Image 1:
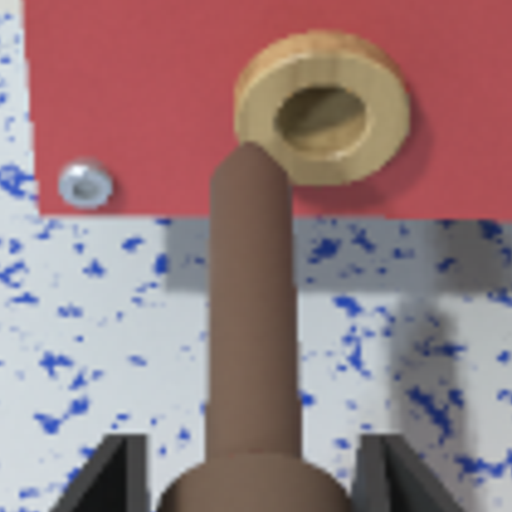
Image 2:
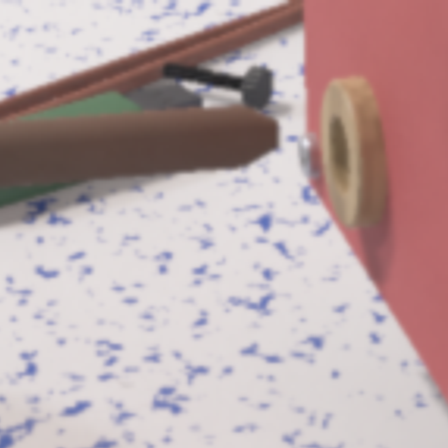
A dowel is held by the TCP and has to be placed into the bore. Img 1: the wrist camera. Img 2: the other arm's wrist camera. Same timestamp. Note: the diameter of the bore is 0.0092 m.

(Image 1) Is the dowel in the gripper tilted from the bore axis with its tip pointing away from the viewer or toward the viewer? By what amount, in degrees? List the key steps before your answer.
Tip at [249, 156]
30 mm back along its center line: [253, 374]
If it were straight, that would be at [262, 386]
The difference has a component of 11.8 px toward the viewer
At about 7.85 px/mm, that's 11.8 / 7.85 = 1.5 mm
Its back end leans asin(1.5 / 30) = 3° that way, so its tip points away from the viewer
=> Away, 3 degrees
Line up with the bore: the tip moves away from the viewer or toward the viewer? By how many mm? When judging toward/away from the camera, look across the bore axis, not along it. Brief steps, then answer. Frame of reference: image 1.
Image 1: tip at [249, 156], bore at [323, 123]
Image 2: tip at [277, 134], bore at [339, 155]
Let g be the gap along the axis, d the offset away from image 1's camera, and s the offset to the right in image 1
s ≈ -7.5 mm
In image 1 it looks 2.5 mm out along the axis: 0.63 g + 0.77 d + 0.03 s = 2.5
In image 2 it looks 7.4 mm out along the axis: 0.97 g + 0.08 d - 0.23 s = 7.4
Solving: g = 6.0 mm, d = -1.3 mm
=> Away, 1.3 mm
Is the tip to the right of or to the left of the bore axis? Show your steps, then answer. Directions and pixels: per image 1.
Tip at [249, 156], bore at [323, 123]
Gap along the axis ≈ 5.9 mm
Pushed straight in, it lands at [247, 119]
Its miss has a component of 74.9 px to the left
Scale that way ≈ 9.92 px/mm
Offset = 74.9 / 9.92 = 7.6 mm
=> Left
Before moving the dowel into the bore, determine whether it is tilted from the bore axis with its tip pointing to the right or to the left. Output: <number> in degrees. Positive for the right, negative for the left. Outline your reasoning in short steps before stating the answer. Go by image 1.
Tip at [249, 156]
30 mm back along its center line: [253, 374]
If it were straight, that would be at [262, 386]
The difference has a component of 7.5 px to the left
At about 11.88 px/mm, that's 7.5 / 11.88 = 0.6 mm
Its back end leans asin(0.6 / 30) = 1° that way, so its tip points to the right
=> +1
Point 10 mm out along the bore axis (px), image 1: [330, 188]
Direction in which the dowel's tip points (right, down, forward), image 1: [0.03, -0.77, 0.64]
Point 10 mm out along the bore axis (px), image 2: [260, 166]
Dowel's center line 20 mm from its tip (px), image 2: [121, 145]
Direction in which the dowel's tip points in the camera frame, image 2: [0.98, -0.11, 0.14]
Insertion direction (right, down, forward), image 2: [0.98, -0.16, 0.13]
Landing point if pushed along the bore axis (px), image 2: [322, 128]
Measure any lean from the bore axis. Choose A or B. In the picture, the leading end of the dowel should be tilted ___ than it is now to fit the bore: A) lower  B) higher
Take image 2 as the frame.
B
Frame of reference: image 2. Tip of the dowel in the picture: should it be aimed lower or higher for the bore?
higher
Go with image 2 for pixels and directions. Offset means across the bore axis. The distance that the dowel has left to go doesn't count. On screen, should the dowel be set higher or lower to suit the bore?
lower
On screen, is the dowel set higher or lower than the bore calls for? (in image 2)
higher
